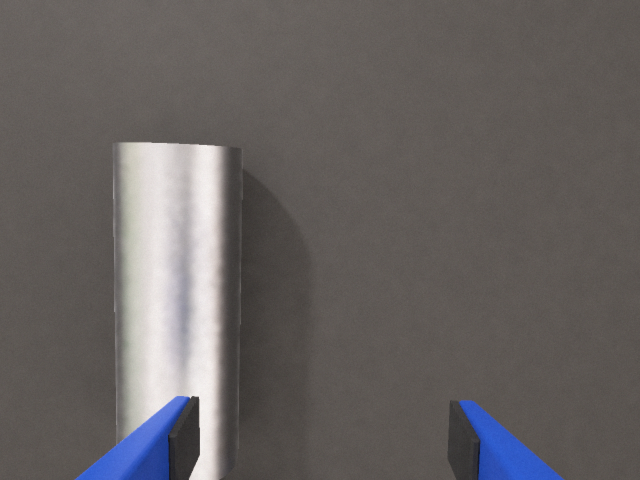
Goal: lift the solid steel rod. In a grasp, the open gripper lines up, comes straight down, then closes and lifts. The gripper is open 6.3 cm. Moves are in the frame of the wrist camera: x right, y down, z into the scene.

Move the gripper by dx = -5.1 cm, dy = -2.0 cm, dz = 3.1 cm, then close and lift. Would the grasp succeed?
No.

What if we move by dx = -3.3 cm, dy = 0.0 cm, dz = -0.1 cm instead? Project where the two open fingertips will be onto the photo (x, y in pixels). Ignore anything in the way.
(67, 425) and (316, 430)

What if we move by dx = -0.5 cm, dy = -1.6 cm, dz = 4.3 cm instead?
(214, 334) and (403, 336)

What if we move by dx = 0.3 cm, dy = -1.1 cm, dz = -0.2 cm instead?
(209, 385) and (461, 389)
